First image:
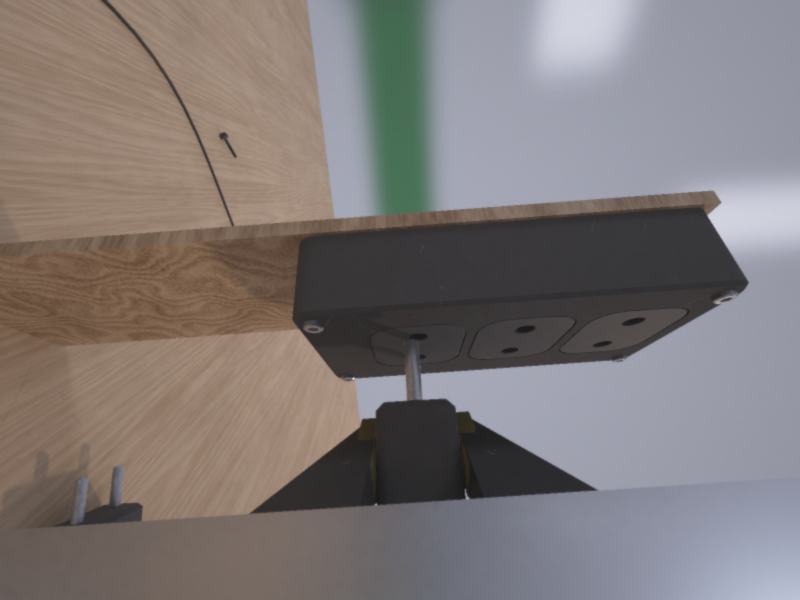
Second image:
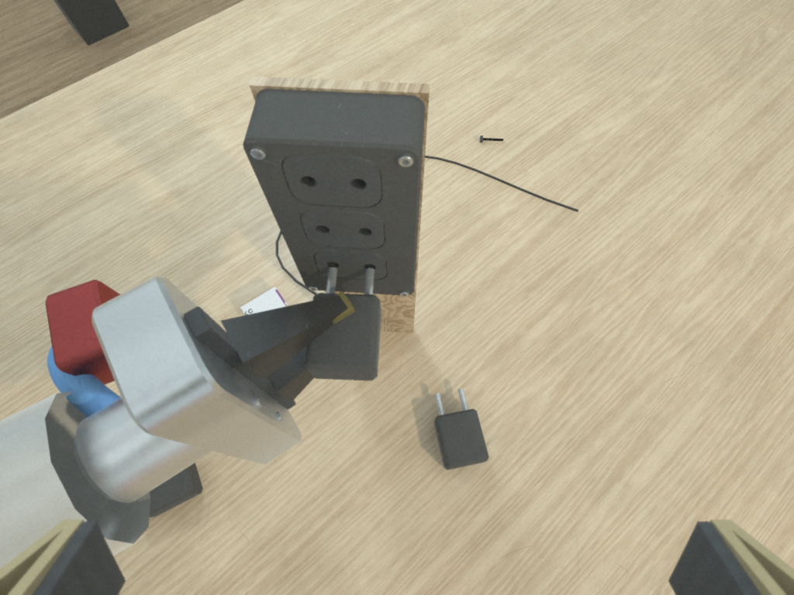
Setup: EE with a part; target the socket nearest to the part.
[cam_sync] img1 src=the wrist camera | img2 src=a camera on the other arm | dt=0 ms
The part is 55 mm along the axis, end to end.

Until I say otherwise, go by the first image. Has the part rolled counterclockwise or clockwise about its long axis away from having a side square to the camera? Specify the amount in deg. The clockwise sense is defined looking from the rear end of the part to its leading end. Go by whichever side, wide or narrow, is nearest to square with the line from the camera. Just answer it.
0°
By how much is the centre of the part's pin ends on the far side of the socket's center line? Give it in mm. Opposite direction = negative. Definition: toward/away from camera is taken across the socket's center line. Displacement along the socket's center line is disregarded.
0.0
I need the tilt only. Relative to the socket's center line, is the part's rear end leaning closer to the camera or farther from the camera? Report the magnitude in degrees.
2° farther
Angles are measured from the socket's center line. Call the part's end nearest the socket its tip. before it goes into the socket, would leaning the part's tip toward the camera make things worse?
yes
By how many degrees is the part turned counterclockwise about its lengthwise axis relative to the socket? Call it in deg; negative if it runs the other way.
1
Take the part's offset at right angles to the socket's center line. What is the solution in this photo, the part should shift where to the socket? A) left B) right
B
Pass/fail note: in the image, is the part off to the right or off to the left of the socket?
Off to the left
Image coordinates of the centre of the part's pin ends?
[411, 350]
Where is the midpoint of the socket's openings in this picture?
[417, 348]
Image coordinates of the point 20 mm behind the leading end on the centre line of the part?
[415, 415]
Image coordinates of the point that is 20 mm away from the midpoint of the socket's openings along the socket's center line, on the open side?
[423, 412]
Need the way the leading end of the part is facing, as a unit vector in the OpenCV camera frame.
[-0.05, -0.90, 0.44]
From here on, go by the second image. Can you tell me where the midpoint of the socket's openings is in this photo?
[351, 266]
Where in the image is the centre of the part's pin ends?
[351, 268]
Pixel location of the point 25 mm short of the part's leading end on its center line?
[347, 314]
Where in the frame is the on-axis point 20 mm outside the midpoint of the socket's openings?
[346, 301]
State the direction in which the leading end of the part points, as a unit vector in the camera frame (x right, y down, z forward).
[0.04, -0.91, 0.41]
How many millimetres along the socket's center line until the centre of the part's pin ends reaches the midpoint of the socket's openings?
0.5 mm
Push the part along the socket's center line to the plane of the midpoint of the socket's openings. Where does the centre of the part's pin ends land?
[351, 267]
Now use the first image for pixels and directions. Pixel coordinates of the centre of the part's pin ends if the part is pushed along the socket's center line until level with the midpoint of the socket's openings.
[411, 348]
